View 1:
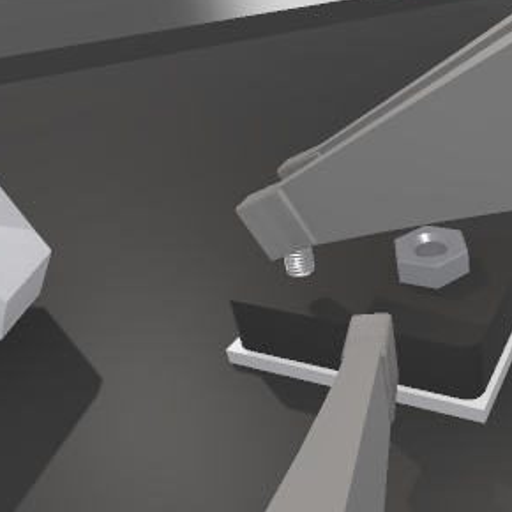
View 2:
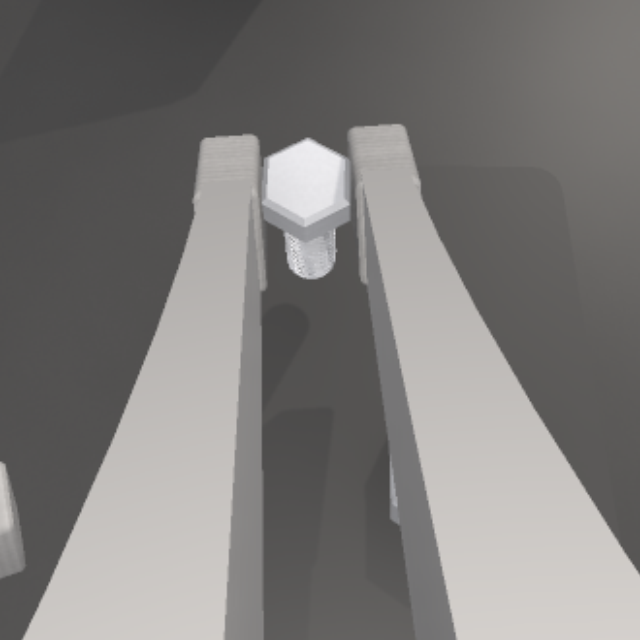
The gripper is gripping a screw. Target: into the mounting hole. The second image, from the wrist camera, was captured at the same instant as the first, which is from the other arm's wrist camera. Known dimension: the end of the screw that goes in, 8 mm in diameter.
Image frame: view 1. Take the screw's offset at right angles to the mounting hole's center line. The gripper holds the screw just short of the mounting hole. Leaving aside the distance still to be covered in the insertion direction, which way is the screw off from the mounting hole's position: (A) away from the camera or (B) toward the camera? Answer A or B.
B
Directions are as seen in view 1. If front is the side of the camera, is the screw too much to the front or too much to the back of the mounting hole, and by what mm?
Too much to the front, 3.0 mm.
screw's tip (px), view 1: (300, 269)
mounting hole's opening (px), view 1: (430, 244)
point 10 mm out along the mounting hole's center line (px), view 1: (427, 215)
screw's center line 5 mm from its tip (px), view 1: (298, 255)
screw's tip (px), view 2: (311, 257)
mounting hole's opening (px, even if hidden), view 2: (465, 459)
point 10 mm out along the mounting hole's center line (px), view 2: (471, 434)
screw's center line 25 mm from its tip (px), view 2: (306, 180)
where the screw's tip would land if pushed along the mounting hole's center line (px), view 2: (311, 258)
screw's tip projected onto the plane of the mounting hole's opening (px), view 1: (300, 270)
